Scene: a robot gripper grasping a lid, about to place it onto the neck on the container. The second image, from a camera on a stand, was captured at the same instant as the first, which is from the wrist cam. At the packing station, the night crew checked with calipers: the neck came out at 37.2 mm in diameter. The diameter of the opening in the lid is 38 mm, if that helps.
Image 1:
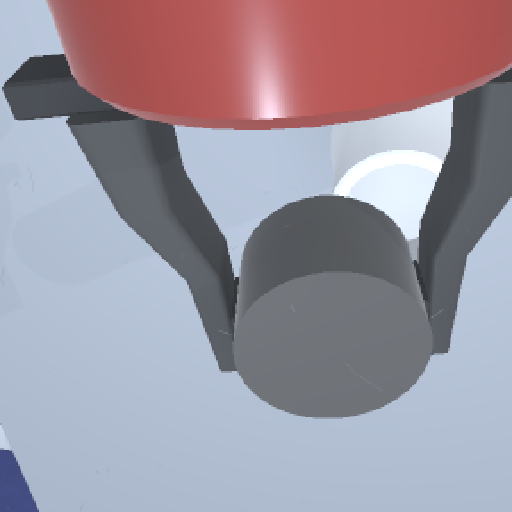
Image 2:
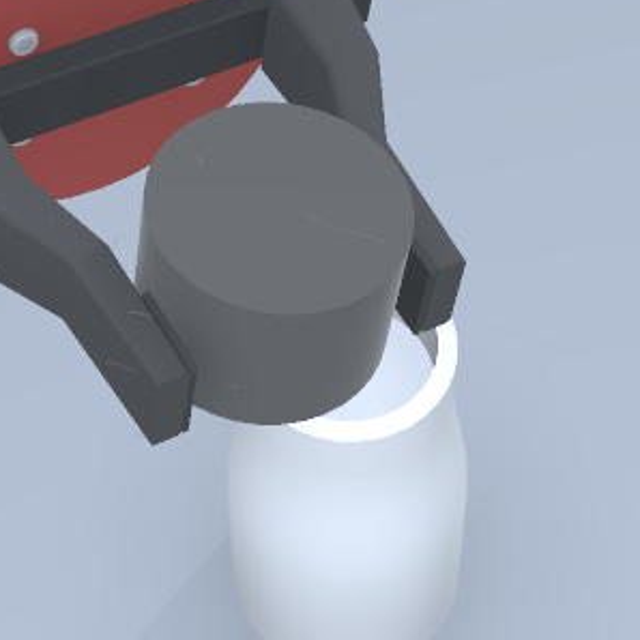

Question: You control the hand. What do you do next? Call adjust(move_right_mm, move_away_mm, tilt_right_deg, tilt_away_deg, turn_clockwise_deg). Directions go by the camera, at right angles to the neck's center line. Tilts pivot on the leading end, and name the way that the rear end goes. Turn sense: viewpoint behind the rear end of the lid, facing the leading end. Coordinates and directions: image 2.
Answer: adjust(14.5, 9.0, -7, -5, 0)
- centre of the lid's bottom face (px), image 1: [326, 272]
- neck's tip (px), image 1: [399, 218]
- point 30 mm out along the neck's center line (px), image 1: [397, 289]
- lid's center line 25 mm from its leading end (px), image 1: [331, 342]
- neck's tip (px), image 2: [348, 341]
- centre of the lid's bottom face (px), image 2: [259, 317]
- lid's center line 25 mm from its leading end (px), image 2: [276, 218]
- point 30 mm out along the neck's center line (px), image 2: [349, 243]
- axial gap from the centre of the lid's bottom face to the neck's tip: 22.6 mm
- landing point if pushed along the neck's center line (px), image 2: [263, 388]
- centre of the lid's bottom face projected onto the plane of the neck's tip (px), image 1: [334, 222]
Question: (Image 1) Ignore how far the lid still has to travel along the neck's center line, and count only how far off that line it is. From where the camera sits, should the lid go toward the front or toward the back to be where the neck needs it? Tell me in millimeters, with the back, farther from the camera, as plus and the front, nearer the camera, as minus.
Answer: -2.5 mm
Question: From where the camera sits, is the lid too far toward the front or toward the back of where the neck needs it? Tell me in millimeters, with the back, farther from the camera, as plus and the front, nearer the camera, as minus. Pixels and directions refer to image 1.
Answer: +2.5 mm
